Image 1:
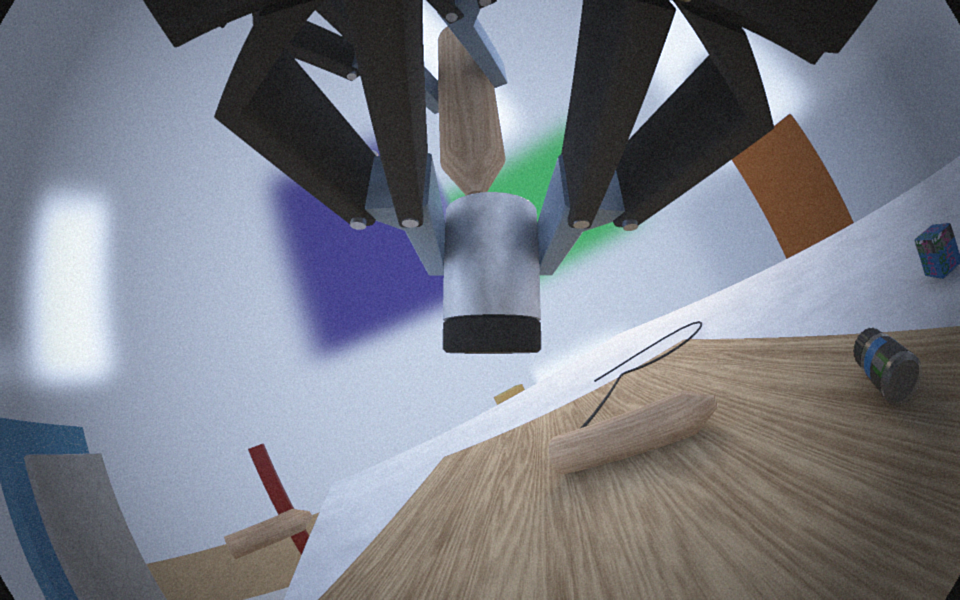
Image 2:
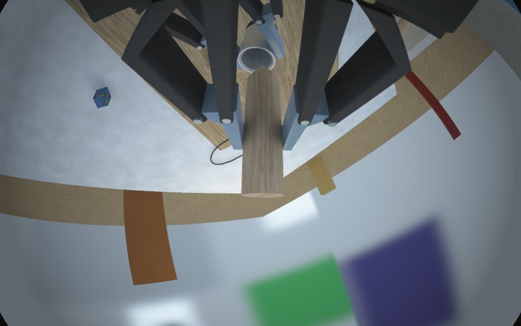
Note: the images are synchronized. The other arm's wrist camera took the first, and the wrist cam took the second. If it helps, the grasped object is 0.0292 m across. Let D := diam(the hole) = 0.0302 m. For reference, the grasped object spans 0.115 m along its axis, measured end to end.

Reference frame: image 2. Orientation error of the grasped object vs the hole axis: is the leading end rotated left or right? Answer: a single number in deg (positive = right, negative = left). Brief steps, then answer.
Leading end at [262, 68]
50 mm back along its center line: [262, 112]
If it were straight, that would be at [256, 112]
The difference has a component of 5.9 px right
At about 1.26 px/mm, that's 5.9 / 1.26 = 4.7 mm
Its tail end leans asin(4.7 / 50) = 5° that way, so its leading end points left
Answer: -5
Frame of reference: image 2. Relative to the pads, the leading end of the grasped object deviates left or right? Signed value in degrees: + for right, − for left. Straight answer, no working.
0
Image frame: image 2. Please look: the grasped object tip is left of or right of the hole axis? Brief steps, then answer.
Leading end at [262, 68], hole at [256, 61]
Gap along the axis ≈ 9.7 mm
Pushed straight in, it lands at [263, 61]
Its miss has a component of 7.4 px right
Scale that way ≈ 1.04 px/mm
Offset = 7.4 / 1.04 = 7.1 mm
Answer: Right
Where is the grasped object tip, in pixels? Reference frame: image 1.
[475, 195]
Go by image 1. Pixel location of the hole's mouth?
[491, 212]
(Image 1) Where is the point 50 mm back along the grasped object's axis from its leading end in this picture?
[468, 111]
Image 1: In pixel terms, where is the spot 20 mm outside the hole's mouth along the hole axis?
[490, 170]
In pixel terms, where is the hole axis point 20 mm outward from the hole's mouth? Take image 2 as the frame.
[253, 75]
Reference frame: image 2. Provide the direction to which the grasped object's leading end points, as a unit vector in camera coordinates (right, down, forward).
[0.01, -0.96, 0.28]
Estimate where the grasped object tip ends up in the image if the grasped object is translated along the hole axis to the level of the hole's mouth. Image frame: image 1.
[475, 215]
